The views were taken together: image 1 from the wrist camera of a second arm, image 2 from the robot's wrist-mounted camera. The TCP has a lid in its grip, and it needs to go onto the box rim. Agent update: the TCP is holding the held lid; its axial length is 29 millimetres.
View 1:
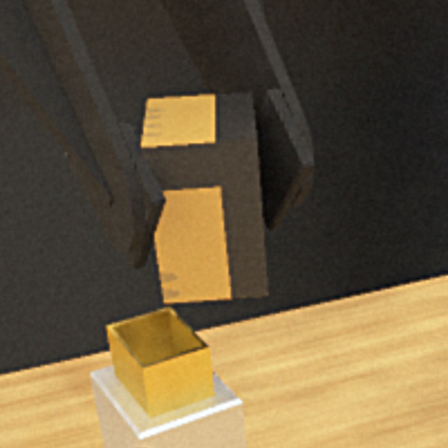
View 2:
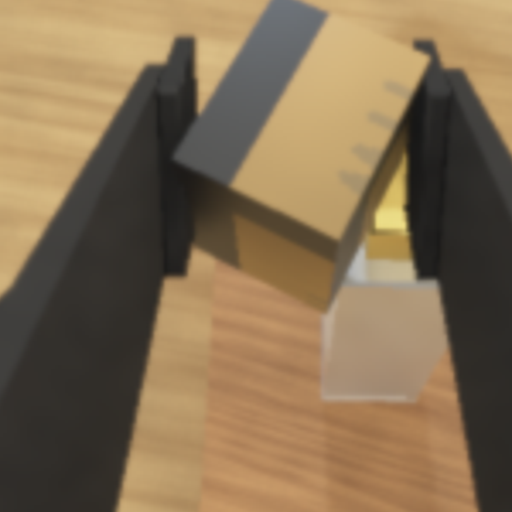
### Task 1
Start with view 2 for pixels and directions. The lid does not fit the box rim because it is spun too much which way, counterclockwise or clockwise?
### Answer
clockwise
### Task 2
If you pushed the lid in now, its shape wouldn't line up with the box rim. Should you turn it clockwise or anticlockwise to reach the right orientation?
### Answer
Turn it anticlockwise.
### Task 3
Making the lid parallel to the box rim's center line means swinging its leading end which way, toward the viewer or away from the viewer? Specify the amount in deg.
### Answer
0°
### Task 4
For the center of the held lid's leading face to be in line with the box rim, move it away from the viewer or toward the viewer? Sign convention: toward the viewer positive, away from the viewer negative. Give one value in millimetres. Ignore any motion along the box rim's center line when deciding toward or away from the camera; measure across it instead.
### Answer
-8.7
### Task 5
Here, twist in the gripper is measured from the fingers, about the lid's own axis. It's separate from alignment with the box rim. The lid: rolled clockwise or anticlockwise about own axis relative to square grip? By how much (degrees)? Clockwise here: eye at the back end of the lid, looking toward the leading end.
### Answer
clockwise, 26°
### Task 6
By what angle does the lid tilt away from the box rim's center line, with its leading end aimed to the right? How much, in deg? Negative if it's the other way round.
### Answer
-1
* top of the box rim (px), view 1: x=156, y=336
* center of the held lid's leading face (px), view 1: x=216, y=270
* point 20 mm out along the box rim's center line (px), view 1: x=142, y=233
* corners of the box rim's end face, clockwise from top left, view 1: x=106, y=326, x=170, y=306, x=209, y=346, x=142, y=368
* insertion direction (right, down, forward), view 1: [0.03, 0.79, 0.61]
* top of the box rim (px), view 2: x=414, y=176
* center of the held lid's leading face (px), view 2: x=300, y=204
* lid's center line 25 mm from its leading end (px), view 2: x=304, y=120
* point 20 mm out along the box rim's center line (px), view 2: x=432, y=113
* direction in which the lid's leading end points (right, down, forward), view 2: [-0.02, 0.51, 0.86]
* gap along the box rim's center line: 5.8 mm
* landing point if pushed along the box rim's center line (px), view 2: x=300, y=219
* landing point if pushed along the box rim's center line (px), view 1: x=218, y=297
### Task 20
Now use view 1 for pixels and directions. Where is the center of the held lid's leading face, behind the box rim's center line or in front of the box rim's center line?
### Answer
behind
